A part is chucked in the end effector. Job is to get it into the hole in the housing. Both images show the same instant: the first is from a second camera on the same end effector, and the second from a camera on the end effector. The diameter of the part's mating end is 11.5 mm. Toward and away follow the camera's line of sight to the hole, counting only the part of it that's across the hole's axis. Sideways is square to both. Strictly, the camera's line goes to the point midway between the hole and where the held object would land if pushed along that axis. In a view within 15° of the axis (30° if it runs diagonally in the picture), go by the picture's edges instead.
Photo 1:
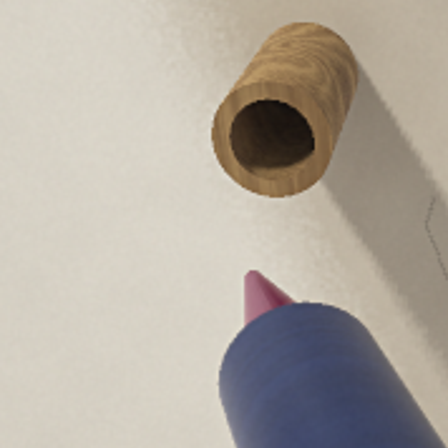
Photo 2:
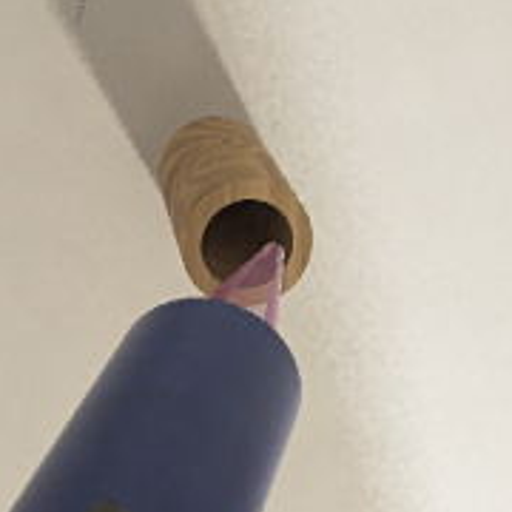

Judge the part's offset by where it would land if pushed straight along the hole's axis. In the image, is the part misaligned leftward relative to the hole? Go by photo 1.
No
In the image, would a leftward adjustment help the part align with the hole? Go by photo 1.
Yes
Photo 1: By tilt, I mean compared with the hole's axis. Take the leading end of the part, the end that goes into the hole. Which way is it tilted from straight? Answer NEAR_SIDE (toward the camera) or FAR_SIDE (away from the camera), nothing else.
FAR_SIDE
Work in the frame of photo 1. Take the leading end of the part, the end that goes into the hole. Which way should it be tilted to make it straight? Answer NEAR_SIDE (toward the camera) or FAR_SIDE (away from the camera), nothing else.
NEAR_SIDE
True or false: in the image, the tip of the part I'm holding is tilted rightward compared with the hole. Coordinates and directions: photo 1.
False
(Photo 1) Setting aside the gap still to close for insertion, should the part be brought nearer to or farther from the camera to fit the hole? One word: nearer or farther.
nearer
